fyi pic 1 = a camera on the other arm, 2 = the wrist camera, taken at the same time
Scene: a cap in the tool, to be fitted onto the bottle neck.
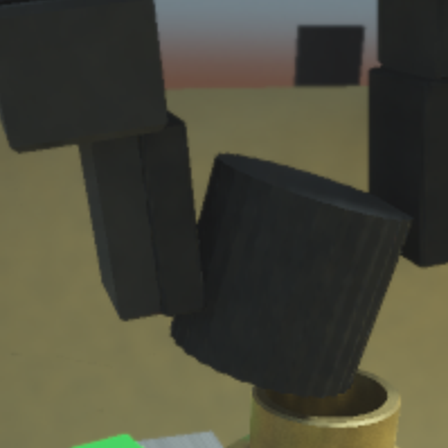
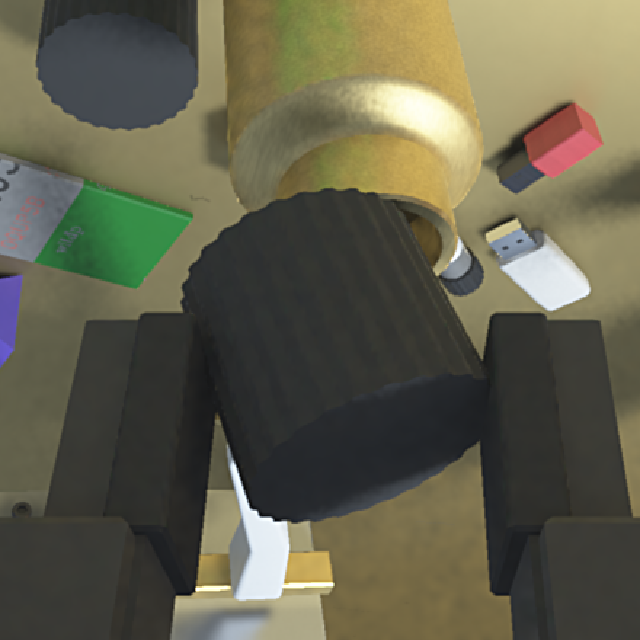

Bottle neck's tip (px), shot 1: x=326, y=391
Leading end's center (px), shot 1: x=261, y=355
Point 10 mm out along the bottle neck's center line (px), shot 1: x=331, y=336
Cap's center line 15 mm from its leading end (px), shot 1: x=287, y=272
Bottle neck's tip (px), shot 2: x=370, y=254
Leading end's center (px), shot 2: x=298, y=271
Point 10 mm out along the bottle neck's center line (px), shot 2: x=378, y=311
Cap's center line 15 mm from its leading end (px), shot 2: x=336, y=358
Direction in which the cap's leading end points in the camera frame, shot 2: [-0.37, -0.75, 0.55]
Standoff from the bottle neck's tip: 5.5 mm
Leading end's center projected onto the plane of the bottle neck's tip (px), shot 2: x=295, y=240
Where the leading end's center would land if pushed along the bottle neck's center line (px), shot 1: x=259, y=384
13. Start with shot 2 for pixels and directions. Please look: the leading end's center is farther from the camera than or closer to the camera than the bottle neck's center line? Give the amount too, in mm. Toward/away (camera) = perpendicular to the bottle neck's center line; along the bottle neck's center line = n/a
5.5 mm closer
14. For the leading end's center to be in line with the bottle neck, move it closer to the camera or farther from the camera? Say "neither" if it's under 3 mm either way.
Farther
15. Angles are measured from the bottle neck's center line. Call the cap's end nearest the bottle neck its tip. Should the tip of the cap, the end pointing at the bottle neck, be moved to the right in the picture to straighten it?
Yes
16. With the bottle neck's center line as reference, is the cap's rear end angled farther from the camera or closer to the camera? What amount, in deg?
1° farther
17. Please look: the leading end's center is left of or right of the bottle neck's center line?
Left
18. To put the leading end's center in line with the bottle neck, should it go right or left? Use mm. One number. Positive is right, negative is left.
10.5
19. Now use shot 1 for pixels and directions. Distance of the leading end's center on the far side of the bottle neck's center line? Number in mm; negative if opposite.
1.1
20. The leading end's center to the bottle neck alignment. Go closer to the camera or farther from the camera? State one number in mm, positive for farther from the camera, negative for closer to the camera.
-1.1
